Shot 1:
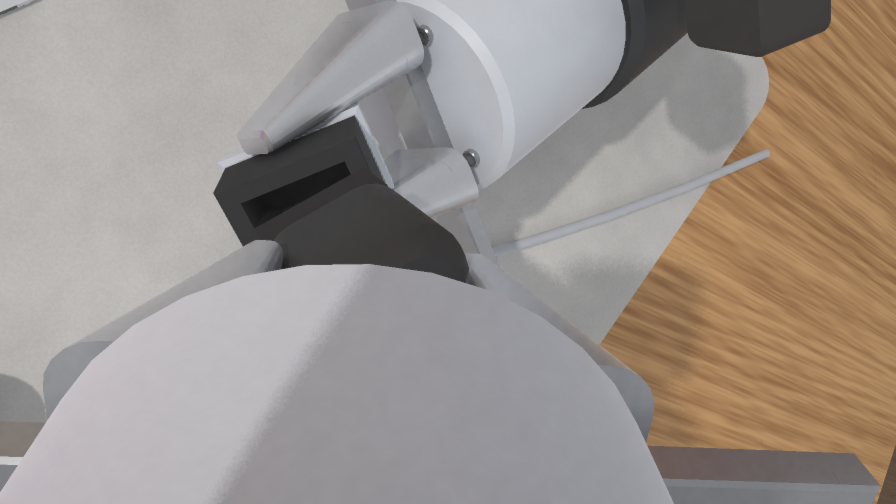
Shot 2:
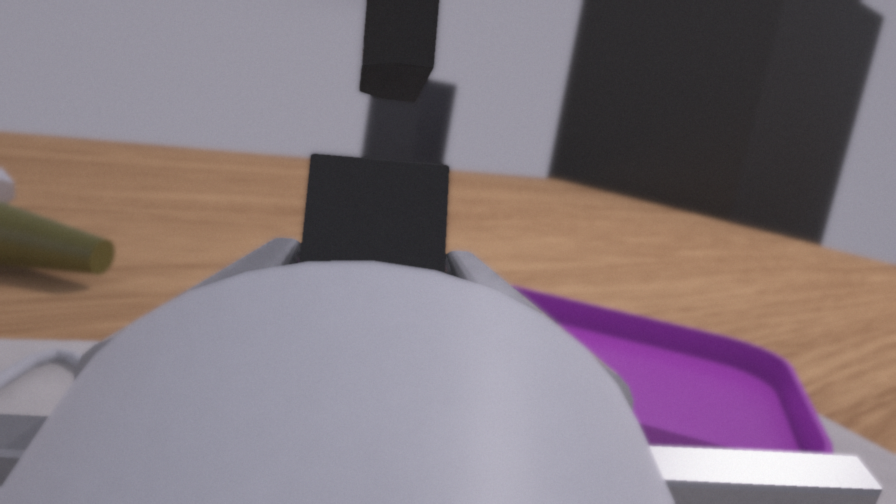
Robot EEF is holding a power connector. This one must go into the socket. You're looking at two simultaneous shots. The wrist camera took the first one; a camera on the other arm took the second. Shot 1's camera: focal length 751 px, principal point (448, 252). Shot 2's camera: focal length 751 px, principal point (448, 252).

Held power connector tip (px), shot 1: (322, 218)
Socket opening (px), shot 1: (302, 203)
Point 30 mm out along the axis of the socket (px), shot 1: (293, 261)
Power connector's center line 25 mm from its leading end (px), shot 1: (353, 256)
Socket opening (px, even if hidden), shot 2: (377, 198)
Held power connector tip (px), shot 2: (392, 84)
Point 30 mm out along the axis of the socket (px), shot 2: (390, 28)
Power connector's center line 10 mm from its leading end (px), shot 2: (397, 20)
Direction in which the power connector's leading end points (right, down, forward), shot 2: [-0.08, 1.00, -0.02]
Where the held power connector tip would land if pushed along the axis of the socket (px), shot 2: (385, 186)
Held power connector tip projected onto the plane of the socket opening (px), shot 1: (324, 189)
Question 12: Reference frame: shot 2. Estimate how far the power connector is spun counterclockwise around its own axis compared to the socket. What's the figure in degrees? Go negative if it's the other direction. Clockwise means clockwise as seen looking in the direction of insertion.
3
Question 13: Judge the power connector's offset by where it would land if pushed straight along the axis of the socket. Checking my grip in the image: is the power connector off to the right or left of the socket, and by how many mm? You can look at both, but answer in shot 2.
Right, 1.0 mm
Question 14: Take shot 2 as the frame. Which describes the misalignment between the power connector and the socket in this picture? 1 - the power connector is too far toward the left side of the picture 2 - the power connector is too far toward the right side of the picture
2
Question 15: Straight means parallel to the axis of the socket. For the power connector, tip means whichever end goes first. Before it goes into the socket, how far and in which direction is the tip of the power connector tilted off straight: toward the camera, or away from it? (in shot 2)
15° away from the camera
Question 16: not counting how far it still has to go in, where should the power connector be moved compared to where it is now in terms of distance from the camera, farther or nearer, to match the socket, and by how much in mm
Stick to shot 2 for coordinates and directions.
farther, 5.5 mm
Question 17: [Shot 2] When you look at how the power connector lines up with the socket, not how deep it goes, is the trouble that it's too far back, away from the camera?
No
